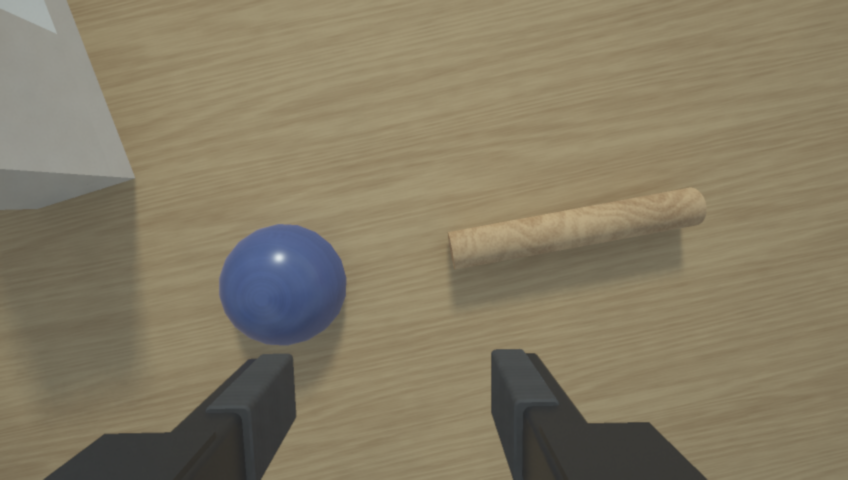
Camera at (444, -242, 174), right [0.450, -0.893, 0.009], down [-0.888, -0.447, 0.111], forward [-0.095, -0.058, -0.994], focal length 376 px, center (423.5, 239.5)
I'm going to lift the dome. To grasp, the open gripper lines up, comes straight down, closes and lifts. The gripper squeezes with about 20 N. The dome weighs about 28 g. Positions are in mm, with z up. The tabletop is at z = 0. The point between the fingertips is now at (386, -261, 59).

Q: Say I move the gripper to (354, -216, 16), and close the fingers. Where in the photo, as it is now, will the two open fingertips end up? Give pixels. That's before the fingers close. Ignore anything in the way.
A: (204, 357) and (348, 354)

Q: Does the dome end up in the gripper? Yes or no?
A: No

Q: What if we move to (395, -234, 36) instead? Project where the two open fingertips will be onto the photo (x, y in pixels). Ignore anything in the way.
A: (260, 306) and (427, 303)

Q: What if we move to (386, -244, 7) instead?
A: (299, 315) and (438, 312)

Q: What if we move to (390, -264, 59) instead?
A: (309, 378) and (504, 374)
